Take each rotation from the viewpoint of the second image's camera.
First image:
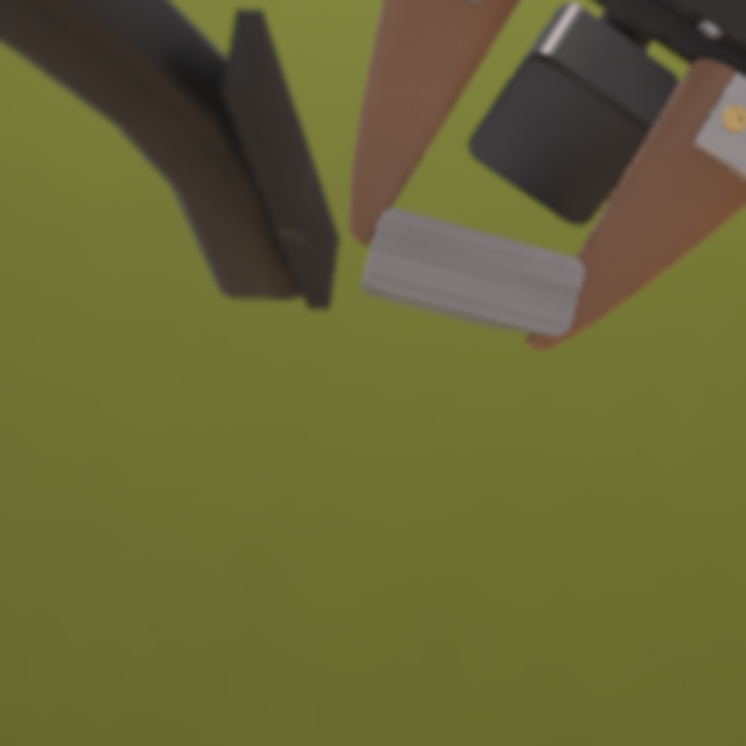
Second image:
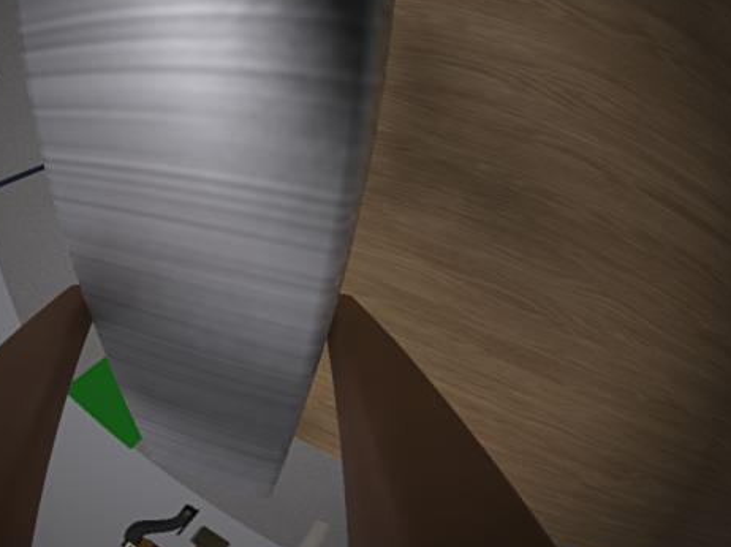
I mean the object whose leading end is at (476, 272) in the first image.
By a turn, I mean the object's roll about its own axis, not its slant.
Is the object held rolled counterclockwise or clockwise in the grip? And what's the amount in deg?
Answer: Clockwise, 17 deg
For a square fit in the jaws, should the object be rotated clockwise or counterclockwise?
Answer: Counterclockwise
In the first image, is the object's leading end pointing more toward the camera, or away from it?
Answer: Toward
